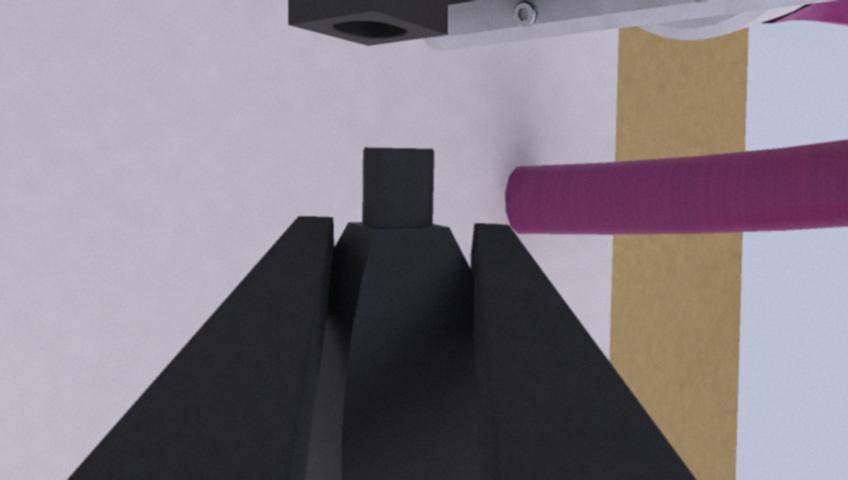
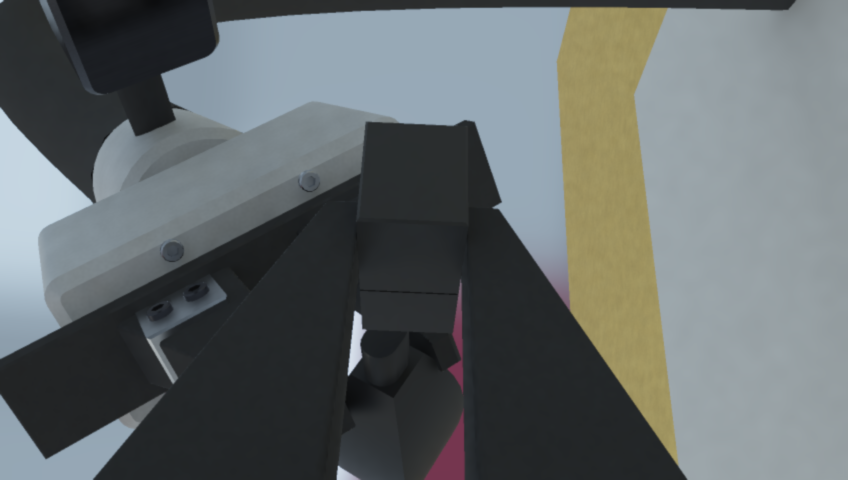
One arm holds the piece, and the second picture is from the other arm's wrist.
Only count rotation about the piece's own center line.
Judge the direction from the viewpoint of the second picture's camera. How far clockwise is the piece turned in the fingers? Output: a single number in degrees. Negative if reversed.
-25

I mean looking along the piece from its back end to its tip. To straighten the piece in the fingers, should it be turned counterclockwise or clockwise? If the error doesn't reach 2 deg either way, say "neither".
Counterclockwise

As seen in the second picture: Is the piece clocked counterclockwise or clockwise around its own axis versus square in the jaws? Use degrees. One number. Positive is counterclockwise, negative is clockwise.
+25

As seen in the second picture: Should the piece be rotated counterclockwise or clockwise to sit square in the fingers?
Clockwise
